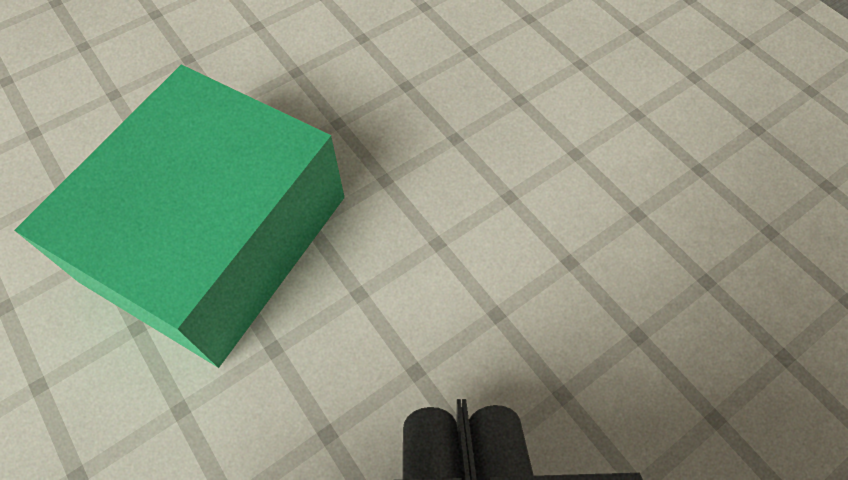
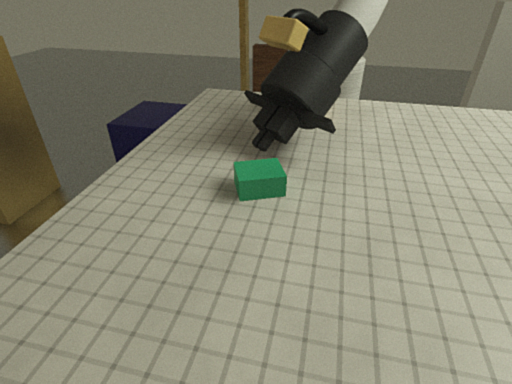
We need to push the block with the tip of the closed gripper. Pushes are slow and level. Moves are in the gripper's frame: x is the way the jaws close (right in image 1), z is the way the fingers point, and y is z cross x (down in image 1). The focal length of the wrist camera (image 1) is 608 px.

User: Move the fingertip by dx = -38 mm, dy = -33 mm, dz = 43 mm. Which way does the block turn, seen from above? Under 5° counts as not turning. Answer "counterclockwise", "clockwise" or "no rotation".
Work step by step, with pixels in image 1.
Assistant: The push goes from [461, 431] to [262, 165].
In image 1, it goes mostly up.
The center of mass is at [199, 211].
The push's line passes right of the center of mass.
Pushing up, right of the center of mass, turns it counterclockwise.
Answer: counterclockwise
